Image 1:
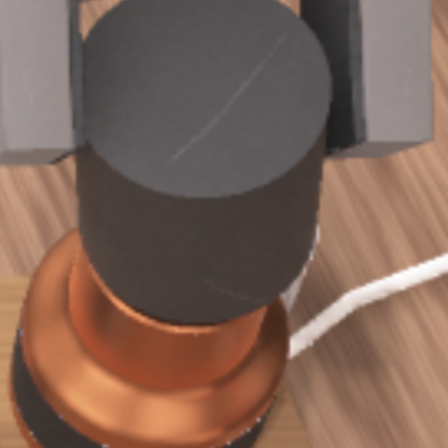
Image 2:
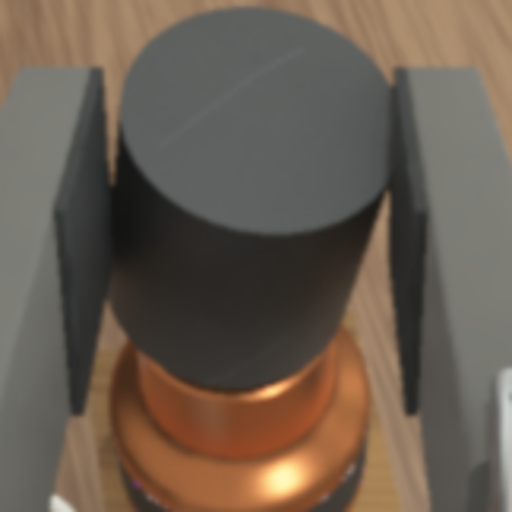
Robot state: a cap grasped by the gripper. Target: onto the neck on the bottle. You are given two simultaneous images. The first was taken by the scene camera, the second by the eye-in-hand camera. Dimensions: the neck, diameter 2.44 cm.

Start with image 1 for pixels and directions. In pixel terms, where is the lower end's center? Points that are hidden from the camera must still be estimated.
(196, 217)

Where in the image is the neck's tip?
(183, 242)

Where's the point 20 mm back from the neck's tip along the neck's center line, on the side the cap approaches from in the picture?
(210, 158)

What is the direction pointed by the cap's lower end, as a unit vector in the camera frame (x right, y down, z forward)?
[0.11, 0.52, 0.85]

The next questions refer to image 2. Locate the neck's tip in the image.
(234, 306)

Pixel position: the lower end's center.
(227, 279)

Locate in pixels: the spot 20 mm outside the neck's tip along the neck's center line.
(228, 212)

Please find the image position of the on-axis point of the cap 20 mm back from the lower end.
(249, 177)

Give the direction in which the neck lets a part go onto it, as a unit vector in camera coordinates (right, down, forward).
[0.00, 0.58, 0.81]

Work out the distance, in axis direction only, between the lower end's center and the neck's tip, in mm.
6.2 mm

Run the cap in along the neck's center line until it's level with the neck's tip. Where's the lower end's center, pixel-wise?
(228, 306)

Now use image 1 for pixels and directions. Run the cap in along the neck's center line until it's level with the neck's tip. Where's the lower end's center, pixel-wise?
(188, 242)

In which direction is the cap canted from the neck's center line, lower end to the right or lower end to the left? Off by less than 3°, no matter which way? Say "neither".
right

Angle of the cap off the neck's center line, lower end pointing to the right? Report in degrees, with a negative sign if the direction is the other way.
+8

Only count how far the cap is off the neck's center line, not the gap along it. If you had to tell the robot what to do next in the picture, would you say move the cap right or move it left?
I'd say move it left.

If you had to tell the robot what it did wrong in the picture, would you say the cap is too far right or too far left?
I'd say it's too far right.

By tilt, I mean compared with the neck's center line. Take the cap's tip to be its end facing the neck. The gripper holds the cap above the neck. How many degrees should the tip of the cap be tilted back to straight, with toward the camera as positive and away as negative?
+4°

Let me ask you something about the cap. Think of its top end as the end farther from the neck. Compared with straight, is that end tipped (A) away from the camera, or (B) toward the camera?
B

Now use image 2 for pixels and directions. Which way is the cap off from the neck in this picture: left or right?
left
